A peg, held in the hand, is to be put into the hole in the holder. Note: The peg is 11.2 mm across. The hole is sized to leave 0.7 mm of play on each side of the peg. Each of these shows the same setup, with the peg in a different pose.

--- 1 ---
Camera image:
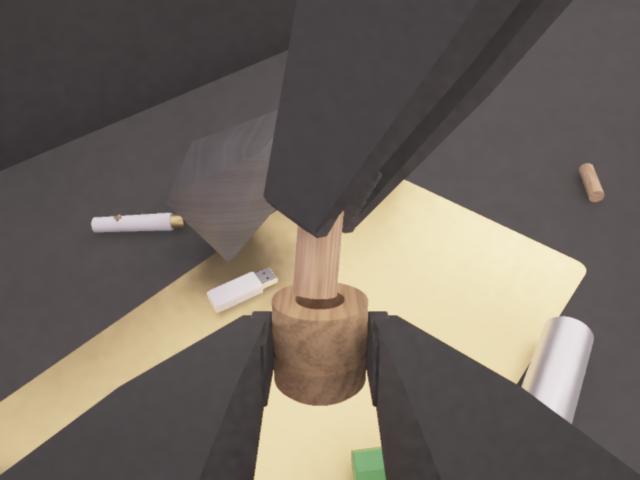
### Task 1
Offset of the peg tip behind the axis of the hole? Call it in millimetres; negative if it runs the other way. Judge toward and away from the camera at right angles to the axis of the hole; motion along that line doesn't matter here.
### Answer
1
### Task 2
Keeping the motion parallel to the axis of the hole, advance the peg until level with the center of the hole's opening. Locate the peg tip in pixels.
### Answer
x=314, y=297
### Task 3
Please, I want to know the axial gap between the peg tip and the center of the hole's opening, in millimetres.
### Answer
1 mm

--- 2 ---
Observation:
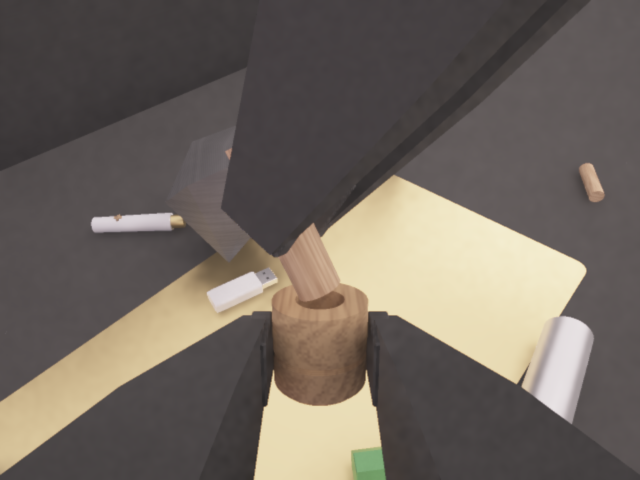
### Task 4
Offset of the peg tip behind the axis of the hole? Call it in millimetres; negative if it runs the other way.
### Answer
-2
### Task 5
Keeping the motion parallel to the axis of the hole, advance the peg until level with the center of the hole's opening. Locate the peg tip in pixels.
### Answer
x=319, y=301
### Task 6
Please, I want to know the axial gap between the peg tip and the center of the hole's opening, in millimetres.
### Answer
3 mm

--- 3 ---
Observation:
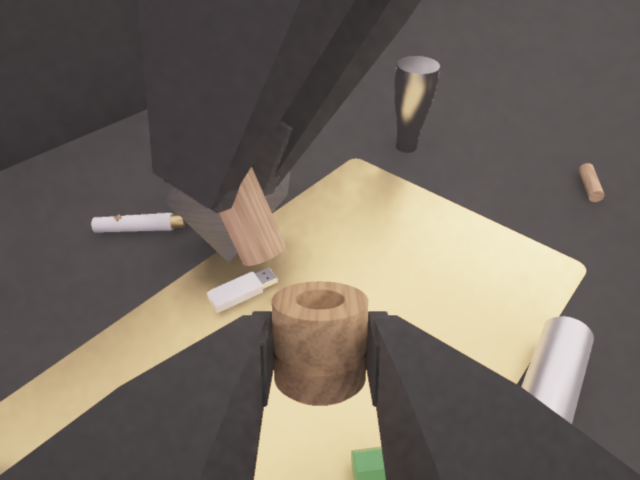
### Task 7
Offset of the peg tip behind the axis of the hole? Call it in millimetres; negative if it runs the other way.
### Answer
-1
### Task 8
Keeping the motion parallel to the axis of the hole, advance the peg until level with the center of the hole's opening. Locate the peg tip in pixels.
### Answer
x=265, y=301
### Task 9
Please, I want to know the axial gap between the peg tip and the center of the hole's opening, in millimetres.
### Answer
13 mm

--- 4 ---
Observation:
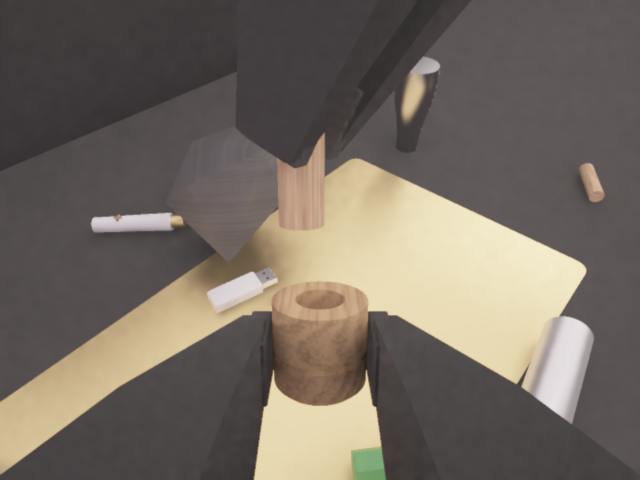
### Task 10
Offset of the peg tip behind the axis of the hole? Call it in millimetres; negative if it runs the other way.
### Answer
3
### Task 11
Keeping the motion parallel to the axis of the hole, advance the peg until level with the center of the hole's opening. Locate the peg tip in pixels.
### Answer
x=302, y=295
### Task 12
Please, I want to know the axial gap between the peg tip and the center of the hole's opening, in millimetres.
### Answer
19 mm

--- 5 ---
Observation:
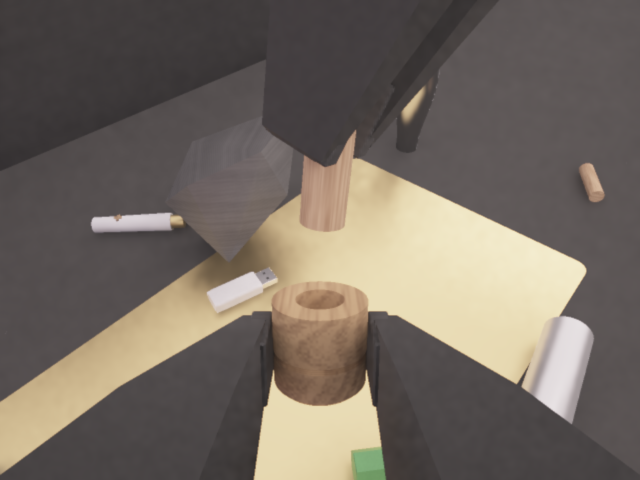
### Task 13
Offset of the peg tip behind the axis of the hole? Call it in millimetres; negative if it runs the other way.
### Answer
2
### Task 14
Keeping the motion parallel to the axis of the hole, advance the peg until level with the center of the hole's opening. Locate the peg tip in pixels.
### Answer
x=322, y=296
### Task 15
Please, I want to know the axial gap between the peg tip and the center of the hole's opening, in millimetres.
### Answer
20 mm

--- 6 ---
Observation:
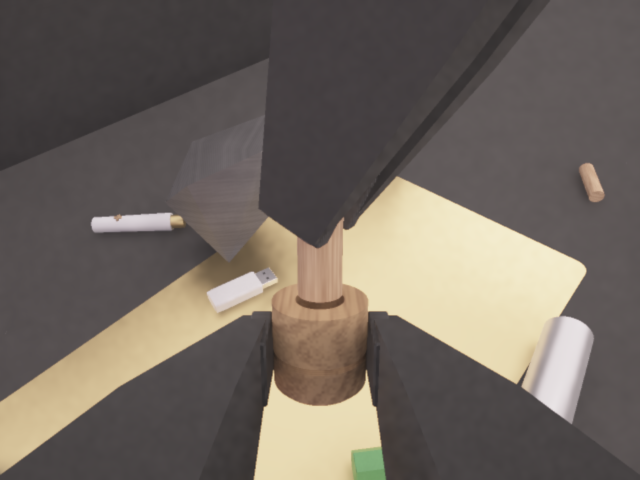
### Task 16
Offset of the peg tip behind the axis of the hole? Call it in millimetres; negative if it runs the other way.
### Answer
0
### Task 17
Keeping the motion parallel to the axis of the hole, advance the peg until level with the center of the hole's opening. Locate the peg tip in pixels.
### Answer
x=319, y=299
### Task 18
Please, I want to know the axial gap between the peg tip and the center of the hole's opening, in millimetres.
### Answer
2 mm

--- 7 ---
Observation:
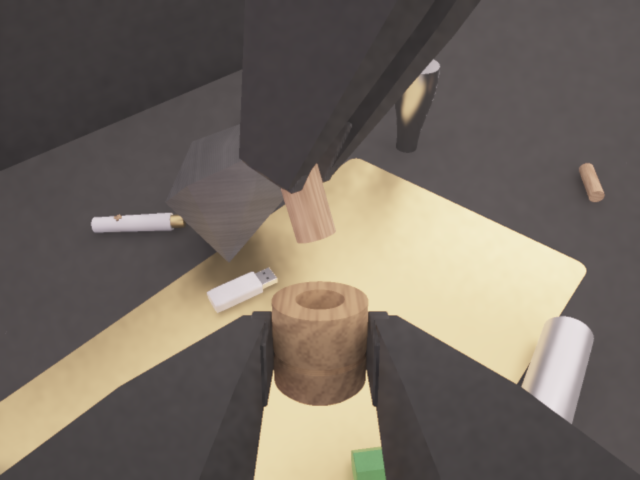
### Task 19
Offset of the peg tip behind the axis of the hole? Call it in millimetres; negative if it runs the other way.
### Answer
14
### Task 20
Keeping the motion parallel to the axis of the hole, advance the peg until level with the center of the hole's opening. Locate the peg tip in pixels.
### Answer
x=316, y=278
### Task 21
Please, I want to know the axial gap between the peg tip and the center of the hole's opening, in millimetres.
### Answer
12 mm

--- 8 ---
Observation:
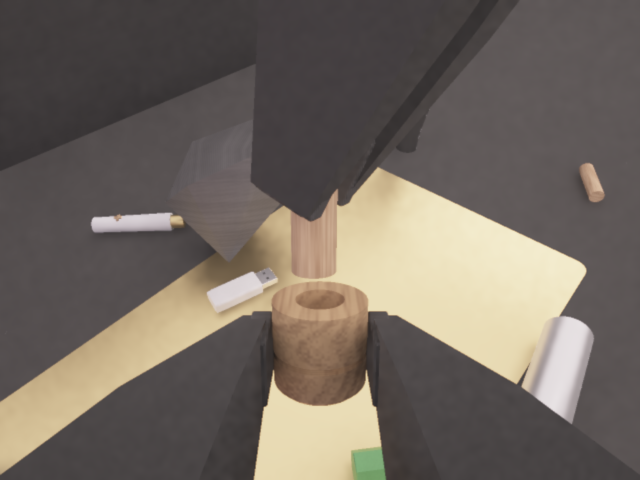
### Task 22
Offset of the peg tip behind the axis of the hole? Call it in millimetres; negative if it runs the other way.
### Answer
0
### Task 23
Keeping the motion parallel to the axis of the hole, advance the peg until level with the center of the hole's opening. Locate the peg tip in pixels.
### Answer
x=314, y=298
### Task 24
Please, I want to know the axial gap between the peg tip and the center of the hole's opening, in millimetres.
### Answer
8 mm
